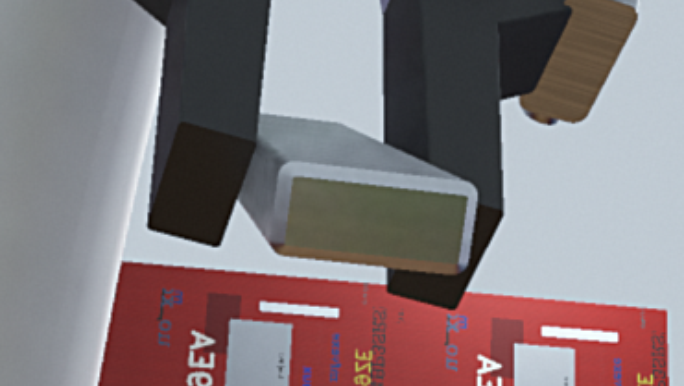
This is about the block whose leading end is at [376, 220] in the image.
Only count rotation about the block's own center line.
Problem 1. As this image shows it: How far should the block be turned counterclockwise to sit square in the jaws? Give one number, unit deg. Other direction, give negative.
-9
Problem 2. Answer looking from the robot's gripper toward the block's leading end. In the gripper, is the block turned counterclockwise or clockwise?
Clockwise
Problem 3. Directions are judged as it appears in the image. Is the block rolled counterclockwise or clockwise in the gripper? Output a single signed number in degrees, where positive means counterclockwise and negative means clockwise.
+9
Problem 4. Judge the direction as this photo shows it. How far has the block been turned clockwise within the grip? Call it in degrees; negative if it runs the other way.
-9
